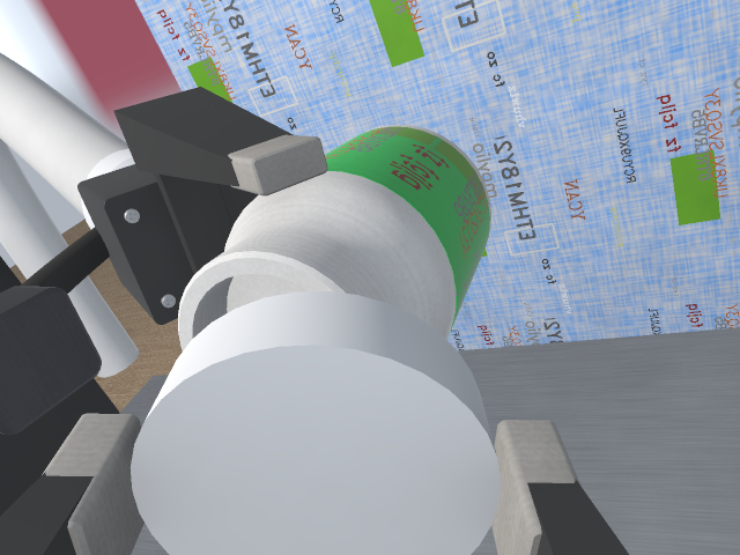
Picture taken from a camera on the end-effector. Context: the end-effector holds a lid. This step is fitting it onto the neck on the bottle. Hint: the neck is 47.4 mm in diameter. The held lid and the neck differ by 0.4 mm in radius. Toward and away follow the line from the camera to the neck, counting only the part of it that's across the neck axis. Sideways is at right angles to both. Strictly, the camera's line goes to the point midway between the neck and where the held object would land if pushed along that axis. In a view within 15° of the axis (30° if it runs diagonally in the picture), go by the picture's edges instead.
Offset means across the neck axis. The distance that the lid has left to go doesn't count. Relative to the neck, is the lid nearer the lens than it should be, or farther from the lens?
Nearer

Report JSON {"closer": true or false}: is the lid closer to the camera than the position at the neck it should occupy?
{"closer": true}

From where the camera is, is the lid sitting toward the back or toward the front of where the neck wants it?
front

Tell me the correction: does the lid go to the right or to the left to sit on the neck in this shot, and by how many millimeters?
To the left, 14.6 millimeters

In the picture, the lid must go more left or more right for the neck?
More left

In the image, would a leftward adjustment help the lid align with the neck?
Yes

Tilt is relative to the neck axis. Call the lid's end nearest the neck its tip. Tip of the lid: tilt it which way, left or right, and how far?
17° to the right
